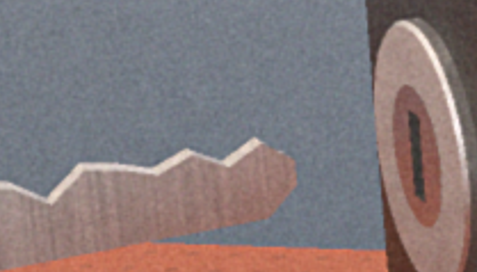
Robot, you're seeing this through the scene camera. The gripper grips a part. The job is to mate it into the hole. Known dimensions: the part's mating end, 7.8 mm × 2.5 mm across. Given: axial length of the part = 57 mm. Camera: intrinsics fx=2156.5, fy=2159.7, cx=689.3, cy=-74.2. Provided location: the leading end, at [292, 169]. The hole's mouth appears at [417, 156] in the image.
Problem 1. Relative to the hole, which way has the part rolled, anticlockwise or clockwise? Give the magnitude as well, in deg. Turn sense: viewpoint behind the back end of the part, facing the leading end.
Anticlockwise, 1°
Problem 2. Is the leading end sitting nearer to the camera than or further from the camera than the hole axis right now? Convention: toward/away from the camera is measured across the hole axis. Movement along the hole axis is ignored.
Further
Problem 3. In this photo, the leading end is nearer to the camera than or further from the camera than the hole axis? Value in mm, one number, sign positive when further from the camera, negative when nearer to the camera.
2.5
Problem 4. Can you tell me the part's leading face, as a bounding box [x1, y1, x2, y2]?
[287, 154, 297, 184]
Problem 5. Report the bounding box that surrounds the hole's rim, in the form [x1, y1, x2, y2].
[408, 109, 426, 203]
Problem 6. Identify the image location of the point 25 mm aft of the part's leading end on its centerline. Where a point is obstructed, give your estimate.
[20, 220]
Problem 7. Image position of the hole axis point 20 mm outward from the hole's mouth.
[210, 194]
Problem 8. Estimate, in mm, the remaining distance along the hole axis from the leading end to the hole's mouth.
11.5 mm
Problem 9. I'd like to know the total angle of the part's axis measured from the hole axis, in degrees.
1°
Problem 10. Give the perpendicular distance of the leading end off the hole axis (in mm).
2.7 mm
